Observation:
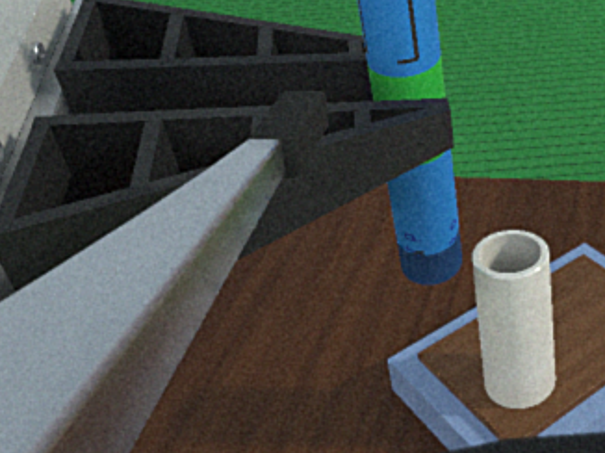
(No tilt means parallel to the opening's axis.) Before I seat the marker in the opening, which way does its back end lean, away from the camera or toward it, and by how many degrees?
Toward the camera, by 9 degrees.

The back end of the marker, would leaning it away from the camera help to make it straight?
Yes

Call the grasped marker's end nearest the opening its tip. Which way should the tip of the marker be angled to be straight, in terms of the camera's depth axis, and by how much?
Toward the camera, 9°

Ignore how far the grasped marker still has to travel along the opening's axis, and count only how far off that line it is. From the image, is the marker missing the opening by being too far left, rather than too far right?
Yes

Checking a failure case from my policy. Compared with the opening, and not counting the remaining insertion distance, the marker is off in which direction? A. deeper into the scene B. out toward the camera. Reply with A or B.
B

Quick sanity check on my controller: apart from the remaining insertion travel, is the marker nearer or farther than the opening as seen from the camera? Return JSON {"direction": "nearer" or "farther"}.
{"direction": "nearer"}

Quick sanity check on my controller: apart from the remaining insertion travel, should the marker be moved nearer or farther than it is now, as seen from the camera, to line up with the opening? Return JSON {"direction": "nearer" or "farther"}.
{"direction": "farther"}
